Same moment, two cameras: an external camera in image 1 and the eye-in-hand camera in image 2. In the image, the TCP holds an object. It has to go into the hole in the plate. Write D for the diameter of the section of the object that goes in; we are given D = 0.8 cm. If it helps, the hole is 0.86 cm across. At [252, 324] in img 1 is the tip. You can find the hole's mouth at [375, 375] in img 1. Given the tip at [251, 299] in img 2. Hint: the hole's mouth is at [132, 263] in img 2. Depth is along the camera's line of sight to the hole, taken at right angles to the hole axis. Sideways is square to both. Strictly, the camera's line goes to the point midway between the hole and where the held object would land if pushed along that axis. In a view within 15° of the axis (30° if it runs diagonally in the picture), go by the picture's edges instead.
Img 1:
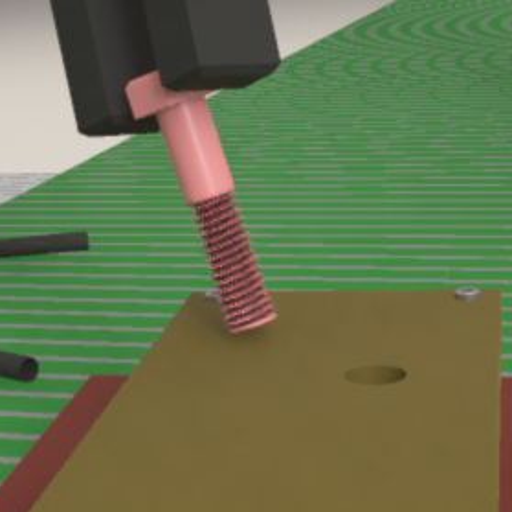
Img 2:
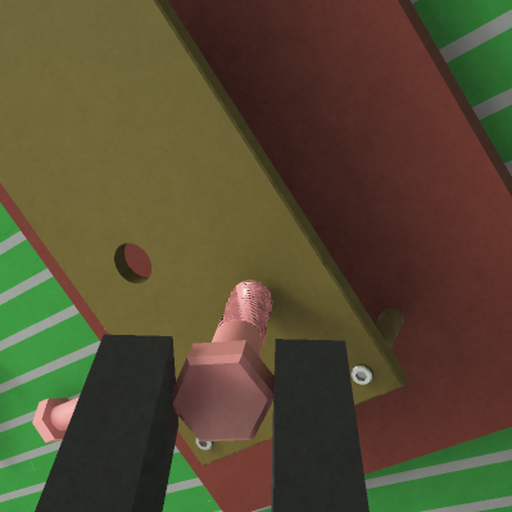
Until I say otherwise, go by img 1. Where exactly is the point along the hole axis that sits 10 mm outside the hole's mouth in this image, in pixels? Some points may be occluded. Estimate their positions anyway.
[374, 305]
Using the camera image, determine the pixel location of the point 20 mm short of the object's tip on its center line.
[211, 198]
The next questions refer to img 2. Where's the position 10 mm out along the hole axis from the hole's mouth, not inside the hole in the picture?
[104, 282]
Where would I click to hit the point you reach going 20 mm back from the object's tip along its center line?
[238, 342]
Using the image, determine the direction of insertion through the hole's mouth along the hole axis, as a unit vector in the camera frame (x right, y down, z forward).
[0.39, -0.42, 0.82]
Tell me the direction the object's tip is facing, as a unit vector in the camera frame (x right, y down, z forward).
[0.10, -0.37, 0.92]
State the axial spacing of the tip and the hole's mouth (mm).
2
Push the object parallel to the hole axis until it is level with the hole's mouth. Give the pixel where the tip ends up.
[256, 295]
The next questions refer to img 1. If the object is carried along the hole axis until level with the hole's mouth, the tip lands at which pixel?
[253, 338]
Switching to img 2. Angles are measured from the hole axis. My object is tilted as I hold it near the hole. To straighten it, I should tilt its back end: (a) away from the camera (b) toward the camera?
a
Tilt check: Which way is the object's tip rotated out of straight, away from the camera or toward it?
The tip is rotated 16° away from the camera.
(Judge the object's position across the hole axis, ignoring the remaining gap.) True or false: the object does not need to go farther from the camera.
False
